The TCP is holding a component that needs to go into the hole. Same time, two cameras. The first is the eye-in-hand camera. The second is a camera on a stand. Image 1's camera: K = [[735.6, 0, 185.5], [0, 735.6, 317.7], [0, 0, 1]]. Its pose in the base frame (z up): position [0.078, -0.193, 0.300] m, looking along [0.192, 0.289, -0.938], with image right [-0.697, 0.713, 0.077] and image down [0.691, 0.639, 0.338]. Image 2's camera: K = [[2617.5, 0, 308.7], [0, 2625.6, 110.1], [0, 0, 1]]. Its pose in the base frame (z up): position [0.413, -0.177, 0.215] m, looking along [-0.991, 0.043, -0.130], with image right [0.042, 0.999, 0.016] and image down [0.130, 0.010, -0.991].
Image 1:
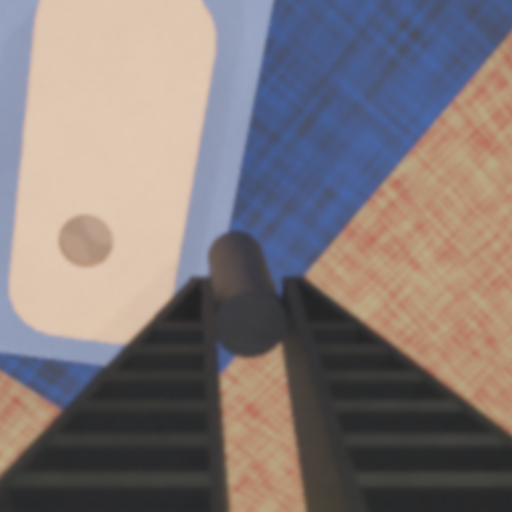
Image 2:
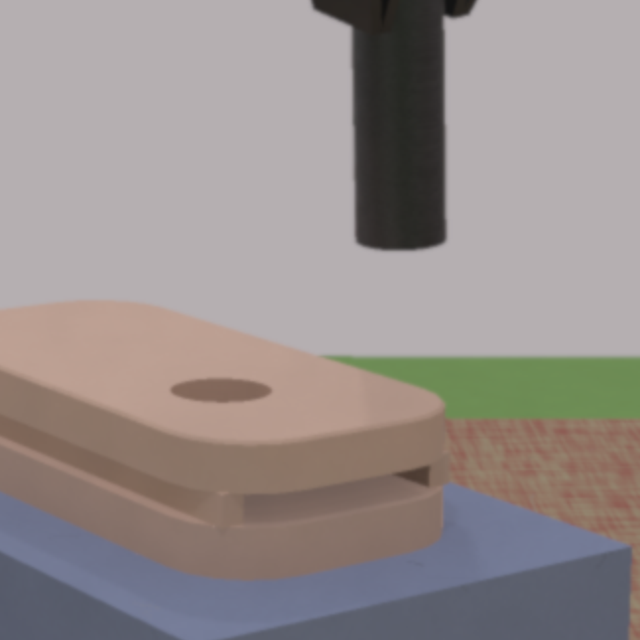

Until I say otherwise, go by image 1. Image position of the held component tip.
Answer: [235, 257]

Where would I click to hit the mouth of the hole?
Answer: [85, 241]

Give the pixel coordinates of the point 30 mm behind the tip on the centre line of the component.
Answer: [246, 309]

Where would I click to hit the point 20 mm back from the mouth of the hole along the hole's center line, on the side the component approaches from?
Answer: [80, 266]

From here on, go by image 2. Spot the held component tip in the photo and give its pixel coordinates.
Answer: [400, 239]

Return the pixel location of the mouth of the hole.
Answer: [221, 390]

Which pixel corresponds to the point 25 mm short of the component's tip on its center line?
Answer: [398, 41]

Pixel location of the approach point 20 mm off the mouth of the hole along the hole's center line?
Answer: [223, 221]

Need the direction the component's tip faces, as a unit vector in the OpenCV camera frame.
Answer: [0.02, 0.98, 0.20]

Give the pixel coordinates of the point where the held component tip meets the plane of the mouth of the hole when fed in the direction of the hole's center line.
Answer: [398, 351]

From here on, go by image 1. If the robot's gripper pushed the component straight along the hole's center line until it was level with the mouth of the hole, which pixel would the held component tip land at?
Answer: [226, 241]

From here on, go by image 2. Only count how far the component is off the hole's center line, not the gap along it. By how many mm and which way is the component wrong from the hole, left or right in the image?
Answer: 21.4 mm right

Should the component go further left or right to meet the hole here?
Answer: left

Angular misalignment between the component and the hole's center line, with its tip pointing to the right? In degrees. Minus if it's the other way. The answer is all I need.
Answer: 2

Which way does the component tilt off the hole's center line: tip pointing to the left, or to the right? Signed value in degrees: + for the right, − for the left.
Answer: 2

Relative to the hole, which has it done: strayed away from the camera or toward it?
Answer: away

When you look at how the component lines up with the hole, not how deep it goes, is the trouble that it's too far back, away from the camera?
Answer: Yes

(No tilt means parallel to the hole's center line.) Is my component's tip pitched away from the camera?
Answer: Yes.

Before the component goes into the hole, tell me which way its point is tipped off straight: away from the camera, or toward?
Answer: Away
